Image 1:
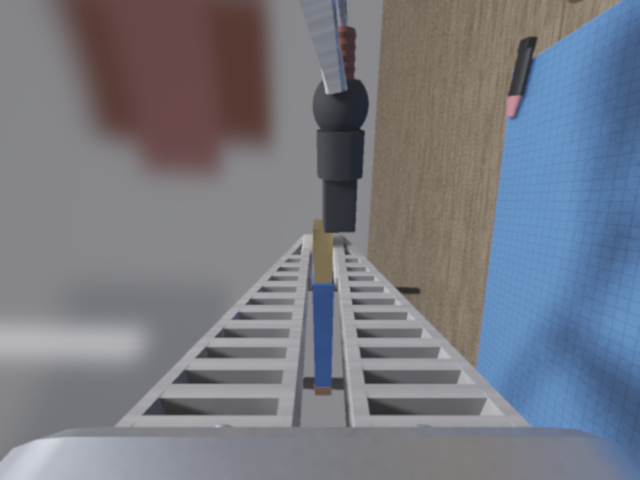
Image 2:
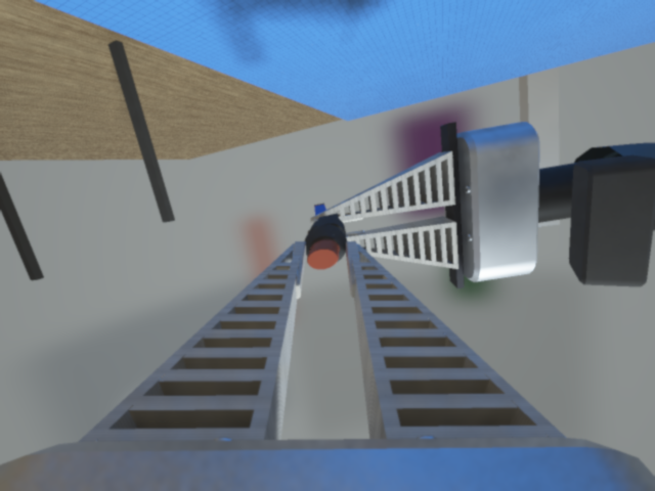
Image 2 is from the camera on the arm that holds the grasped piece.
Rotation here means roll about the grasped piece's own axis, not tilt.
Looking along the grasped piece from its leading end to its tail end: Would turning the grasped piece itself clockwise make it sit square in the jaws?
No

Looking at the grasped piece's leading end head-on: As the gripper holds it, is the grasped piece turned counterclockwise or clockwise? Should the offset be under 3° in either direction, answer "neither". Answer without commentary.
Clockwise

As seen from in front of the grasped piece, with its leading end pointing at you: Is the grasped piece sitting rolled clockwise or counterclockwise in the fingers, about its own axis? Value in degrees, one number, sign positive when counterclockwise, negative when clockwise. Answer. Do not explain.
-13.0
